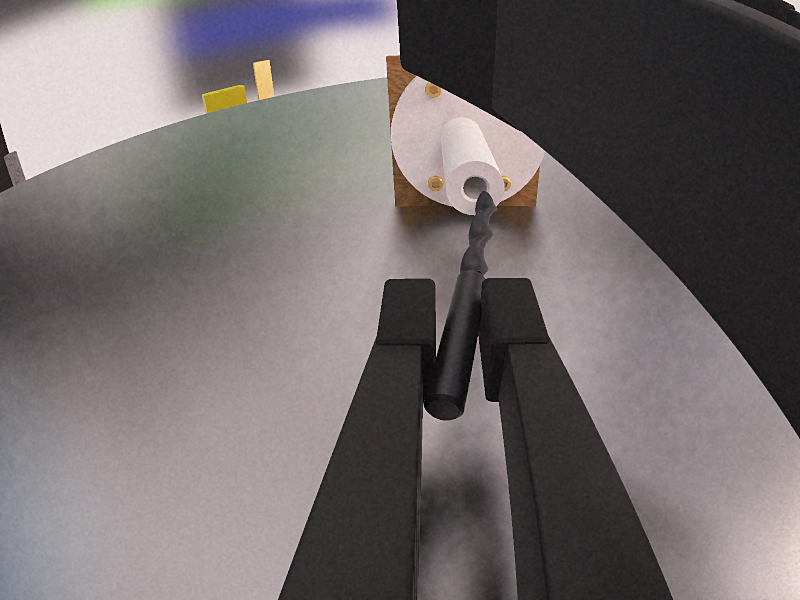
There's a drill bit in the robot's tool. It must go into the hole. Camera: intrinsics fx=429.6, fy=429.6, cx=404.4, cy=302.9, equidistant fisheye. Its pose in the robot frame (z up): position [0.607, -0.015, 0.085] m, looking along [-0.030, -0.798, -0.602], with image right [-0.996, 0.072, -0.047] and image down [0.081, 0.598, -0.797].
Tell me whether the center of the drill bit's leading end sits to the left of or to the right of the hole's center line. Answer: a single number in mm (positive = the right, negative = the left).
2.6
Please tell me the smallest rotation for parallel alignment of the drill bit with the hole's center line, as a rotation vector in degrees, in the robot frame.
[1, 0, 11]
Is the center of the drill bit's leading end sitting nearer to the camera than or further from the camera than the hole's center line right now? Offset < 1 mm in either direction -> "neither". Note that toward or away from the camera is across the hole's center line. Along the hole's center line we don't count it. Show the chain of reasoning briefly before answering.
Leading end at [487, 200], hole at [475, 188]
Gap along the axis ≈ 1.9 mm
Pushed straight in, it lands at [487, 197]
Its miss has a component of 11.5 px further from the camera
Scale that way ≈ 3.08 px/mm
Offset = 11.5 / 3.08 = 3.7 mm
=> Further
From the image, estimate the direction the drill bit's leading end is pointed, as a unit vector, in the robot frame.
[-0.31, -0.95, 0.02]
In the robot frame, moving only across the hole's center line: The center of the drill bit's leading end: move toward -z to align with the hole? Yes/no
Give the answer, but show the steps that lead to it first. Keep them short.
Move to the right ≈ -2.6 mm, along [-0.95, 0.11, 0.29]
Move further from the camera ≈ -3.7 mm, along [-0.29, 0.03, -0.96]
z: -2.6 × 0.29 + -3.7 × -0.96 = 2.8 mm
=> No
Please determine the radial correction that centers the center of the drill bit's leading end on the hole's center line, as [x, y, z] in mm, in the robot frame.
[3.6, -0.4, 2.8]
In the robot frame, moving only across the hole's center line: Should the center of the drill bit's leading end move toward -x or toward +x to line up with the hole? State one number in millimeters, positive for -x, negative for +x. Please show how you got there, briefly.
Move to the right ≈ -2.6 mm, along [-0.95, 0.11, 0.29]
Move further from the camera ≈ -3.7 mm, along [-0.29, 0.03, -0.96]
x: -2.6 × -0.95 + -3.7 × -0.29 = 3.5 mm
=> -3.5
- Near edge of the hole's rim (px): [472, 178]
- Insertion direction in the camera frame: [0.05, -0.60, 0.80]
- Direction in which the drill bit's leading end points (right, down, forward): [0.24, -0.61, 0.76]
